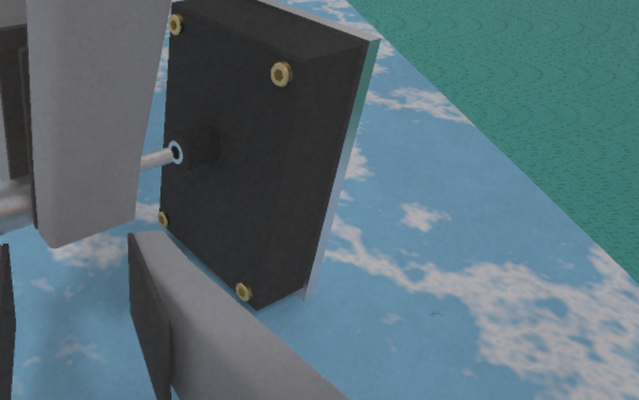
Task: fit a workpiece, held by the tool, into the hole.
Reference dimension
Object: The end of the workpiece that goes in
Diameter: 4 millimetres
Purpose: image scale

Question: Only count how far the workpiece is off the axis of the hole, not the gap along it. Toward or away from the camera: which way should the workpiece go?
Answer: Away from the camera
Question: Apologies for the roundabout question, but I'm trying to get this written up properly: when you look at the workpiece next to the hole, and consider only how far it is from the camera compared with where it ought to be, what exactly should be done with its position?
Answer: Move it farther from the camera
